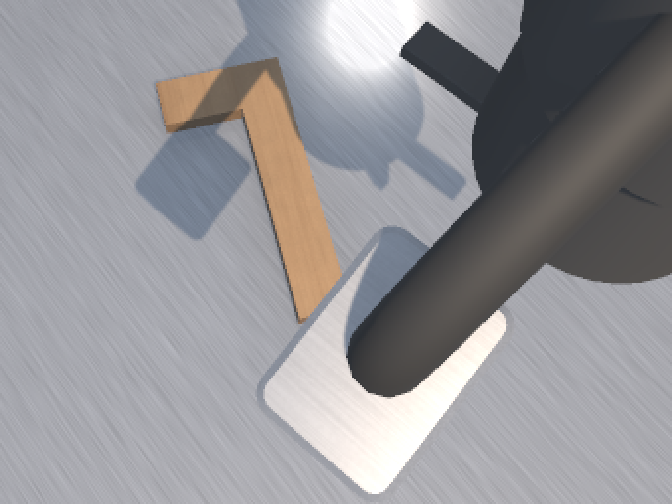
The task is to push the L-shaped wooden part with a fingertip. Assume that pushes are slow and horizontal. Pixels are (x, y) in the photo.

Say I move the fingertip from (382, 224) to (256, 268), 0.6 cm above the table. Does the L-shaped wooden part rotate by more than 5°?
Yes
